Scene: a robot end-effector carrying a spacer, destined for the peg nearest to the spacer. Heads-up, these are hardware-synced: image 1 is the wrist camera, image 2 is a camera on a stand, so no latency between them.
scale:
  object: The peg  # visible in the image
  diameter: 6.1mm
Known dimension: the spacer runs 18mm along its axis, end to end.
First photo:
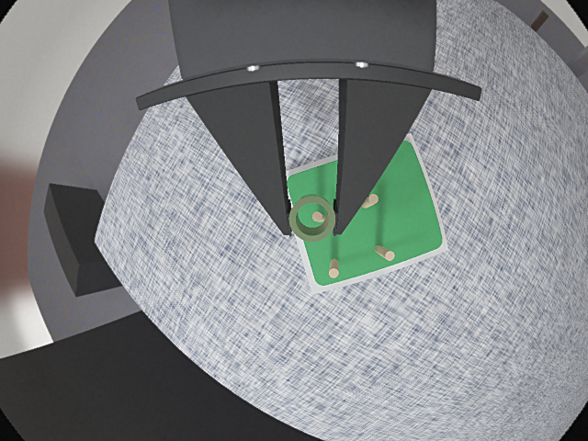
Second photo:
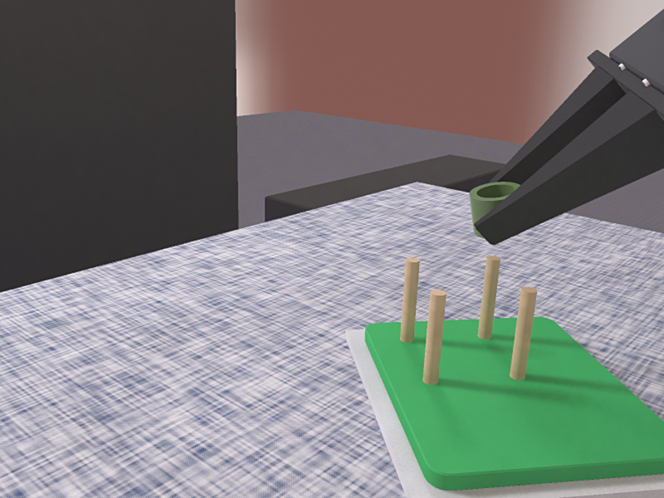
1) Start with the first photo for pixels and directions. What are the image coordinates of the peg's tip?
(317, 216)
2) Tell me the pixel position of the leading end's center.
(312, 213)
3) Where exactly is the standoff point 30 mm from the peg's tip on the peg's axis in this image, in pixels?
(311, 214)
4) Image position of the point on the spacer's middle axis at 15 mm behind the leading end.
(312, 218)
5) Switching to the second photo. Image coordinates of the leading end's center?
(499, 229)
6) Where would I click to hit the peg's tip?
(493, 257)
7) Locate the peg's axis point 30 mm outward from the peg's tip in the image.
(501, 192)
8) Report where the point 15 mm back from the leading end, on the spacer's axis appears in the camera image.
(496, 197)
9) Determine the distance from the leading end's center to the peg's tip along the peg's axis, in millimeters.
13.0 mm
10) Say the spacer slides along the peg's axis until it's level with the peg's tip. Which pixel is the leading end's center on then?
(496, 257)
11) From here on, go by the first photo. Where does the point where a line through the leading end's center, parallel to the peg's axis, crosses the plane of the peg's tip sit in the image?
(314, 214)
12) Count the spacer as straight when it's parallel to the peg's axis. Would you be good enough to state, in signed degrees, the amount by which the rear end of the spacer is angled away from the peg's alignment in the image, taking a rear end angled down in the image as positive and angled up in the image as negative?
+12°
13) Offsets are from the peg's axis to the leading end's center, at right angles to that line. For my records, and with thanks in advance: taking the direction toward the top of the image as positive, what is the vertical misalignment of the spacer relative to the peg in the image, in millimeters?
+1.2 mm
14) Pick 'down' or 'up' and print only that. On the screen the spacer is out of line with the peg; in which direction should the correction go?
down
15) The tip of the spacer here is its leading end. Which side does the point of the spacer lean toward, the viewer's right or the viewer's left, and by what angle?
The viewer's left, 6°
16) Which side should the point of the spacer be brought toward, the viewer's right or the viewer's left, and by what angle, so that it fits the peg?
The viewer's right, 6°
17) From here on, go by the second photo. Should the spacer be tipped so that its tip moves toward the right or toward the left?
Its tip should move toward the left.
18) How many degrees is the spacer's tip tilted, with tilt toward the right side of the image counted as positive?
11°
